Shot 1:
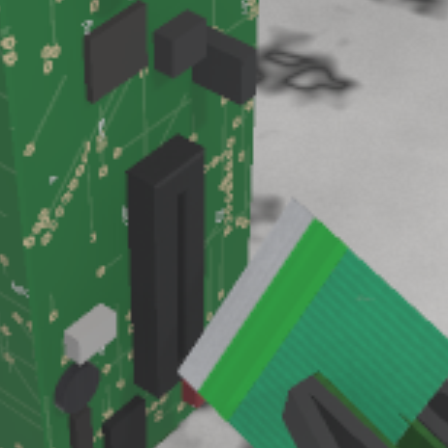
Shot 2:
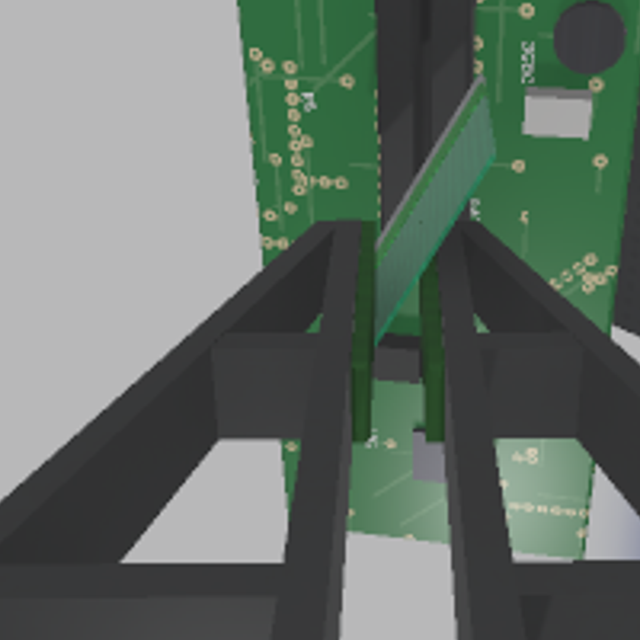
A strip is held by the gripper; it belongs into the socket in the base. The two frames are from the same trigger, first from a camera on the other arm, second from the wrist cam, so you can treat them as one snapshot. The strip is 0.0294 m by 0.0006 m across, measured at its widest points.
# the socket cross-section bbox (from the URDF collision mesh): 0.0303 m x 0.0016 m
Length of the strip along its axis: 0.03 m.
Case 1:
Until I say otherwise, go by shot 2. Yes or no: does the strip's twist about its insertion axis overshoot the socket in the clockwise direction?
Yes
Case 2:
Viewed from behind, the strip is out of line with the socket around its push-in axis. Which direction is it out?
Clockwise
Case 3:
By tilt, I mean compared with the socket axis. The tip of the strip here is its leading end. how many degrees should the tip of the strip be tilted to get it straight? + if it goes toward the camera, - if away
+13°
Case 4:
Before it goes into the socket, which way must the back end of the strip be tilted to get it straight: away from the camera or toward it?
The back end must be tilted 13° away from the camera.
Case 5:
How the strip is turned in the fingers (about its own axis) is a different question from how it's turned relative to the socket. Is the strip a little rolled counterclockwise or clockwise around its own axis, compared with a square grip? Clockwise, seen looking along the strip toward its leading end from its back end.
clockwise
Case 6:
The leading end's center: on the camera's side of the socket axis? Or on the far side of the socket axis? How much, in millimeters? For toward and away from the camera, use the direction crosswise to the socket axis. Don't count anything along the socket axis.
4 mm to the far side
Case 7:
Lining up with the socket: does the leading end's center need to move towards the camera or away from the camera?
towards
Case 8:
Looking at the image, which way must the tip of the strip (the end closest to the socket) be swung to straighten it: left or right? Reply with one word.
right
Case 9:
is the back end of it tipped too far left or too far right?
right
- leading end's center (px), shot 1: (233, 288)
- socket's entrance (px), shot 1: (182, 282)
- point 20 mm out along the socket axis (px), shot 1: (302, 350)
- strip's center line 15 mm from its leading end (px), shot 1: (313, 364)
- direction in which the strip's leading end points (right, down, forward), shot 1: [-0.65, -0.68, 0.35]
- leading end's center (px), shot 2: (406, 197)
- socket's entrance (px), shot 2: (422, 129)
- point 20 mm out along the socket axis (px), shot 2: (388, 222)
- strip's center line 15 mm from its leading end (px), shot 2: (400, 248)
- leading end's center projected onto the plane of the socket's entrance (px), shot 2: (419, 160)
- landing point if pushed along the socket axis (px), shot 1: (183, 259)
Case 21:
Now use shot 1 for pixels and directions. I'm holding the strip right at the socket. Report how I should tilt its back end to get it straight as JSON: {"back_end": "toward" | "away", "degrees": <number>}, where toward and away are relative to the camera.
{"back_end": "toward", "degrees": 4}
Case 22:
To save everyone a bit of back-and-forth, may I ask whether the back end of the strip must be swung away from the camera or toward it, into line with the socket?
Toward
